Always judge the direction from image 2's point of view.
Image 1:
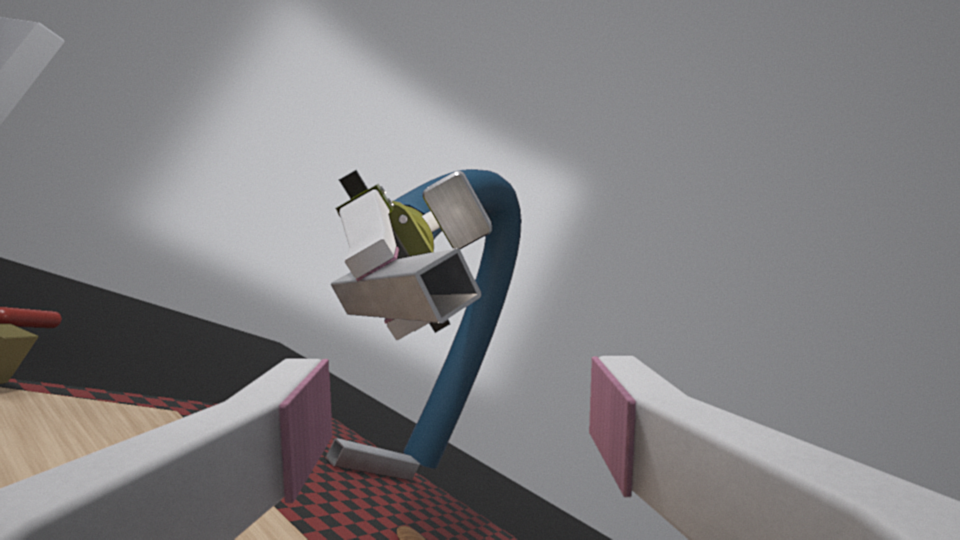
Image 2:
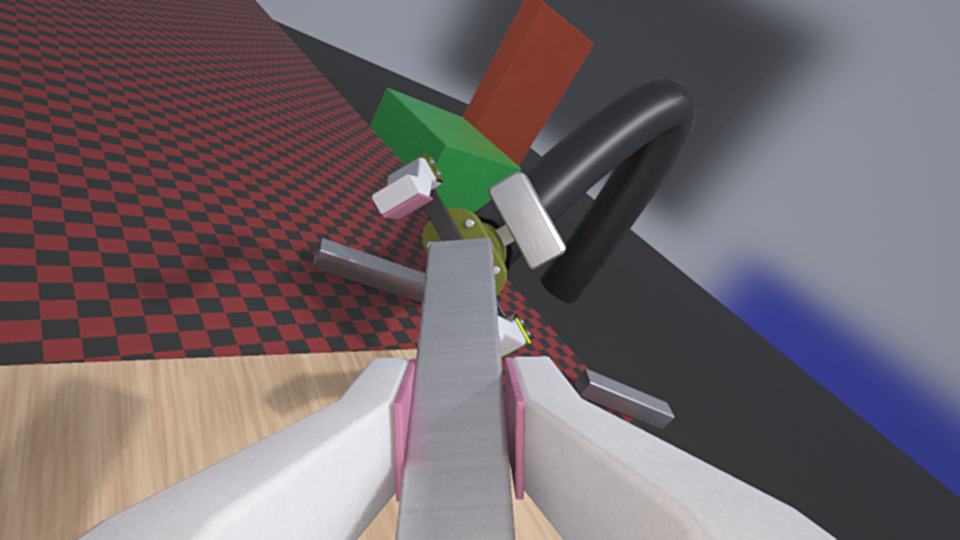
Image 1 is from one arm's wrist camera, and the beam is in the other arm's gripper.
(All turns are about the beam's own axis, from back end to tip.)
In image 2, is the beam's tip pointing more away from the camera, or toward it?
Away
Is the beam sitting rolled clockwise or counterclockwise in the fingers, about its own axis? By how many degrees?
5 degrees counterclockwise
